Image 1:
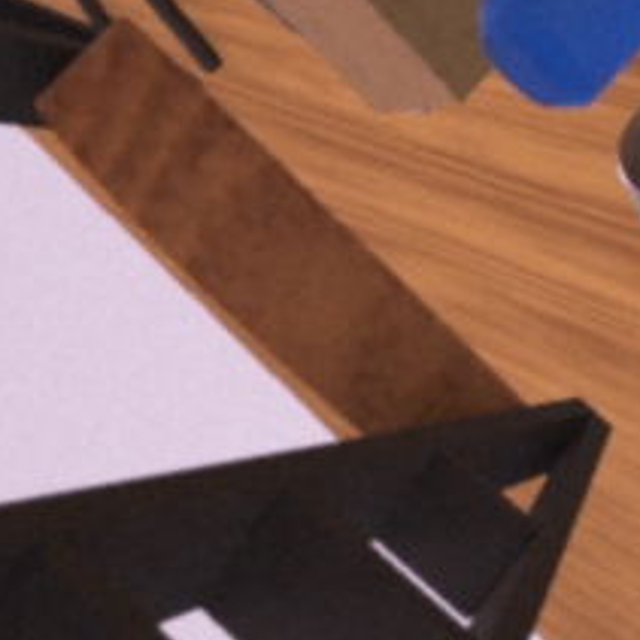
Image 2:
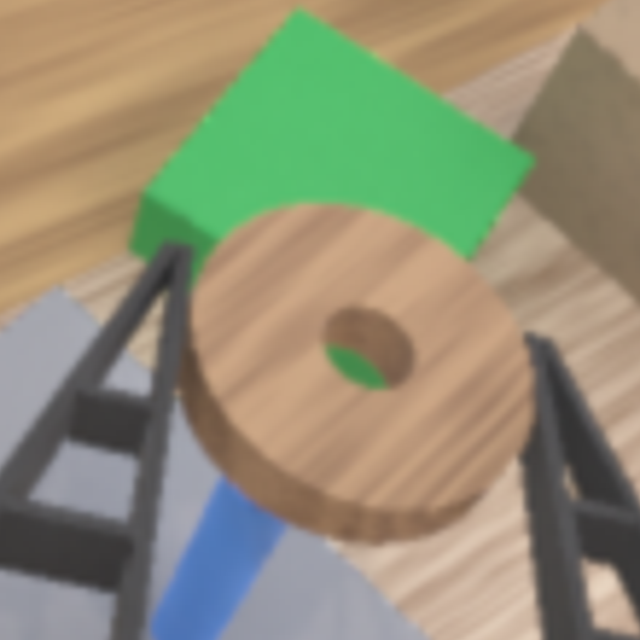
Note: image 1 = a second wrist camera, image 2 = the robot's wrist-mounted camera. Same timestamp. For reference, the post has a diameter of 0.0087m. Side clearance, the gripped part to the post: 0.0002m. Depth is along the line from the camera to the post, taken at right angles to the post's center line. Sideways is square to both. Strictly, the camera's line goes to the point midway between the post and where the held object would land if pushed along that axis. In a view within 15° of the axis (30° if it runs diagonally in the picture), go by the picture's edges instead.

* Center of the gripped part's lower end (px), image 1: [337, 220]
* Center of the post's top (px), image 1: [519, 71]
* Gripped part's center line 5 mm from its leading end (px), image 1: [277, 281]
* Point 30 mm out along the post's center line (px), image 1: [157, 461]
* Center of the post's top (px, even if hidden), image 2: [273, 466]
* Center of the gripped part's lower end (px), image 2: [342, 387]
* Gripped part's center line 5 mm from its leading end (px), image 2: [361, 358]
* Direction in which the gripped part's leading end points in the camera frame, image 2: [-0.35, 0.58, 0.74]
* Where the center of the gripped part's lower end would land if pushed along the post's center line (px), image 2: [311, 440]
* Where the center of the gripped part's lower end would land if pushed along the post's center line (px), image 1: [480, 68]

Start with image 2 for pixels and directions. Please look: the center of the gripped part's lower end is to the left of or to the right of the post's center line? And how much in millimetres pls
Right, 2.0 mm

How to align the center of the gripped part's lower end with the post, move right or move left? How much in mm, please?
Left, 2.0 mm

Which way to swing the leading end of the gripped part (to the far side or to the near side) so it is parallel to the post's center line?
Far side

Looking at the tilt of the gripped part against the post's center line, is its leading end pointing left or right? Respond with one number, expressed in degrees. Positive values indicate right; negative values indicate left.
-2

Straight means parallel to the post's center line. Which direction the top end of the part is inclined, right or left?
It is inclined to the right.

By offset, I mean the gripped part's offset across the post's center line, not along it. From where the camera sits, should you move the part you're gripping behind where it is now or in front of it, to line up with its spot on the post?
In front

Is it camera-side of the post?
No.
